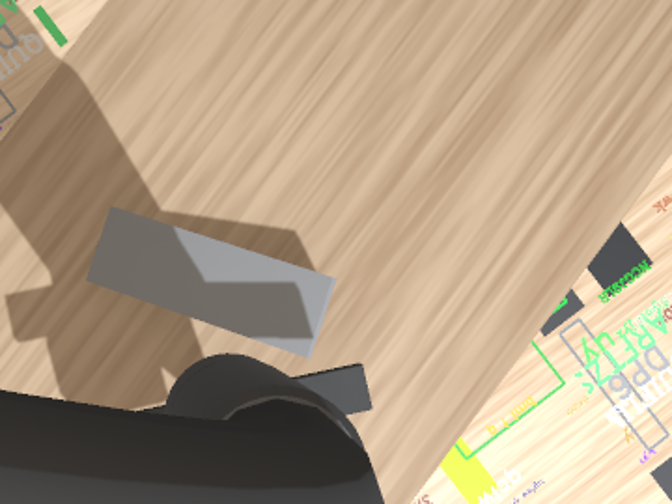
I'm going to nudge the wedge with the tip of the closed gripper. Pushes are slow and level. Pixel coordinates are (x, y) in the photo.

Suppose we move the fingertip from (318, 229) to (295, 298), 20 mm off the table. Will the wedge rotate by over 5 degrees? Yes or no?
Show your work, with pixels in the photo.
In the photo, it goes mostly down.
The center of mass is at (235, 289).
The push's line passes right of the center of mass.
Pushing down, right of the center of mass, turns it clockwise.
Answer: Yes
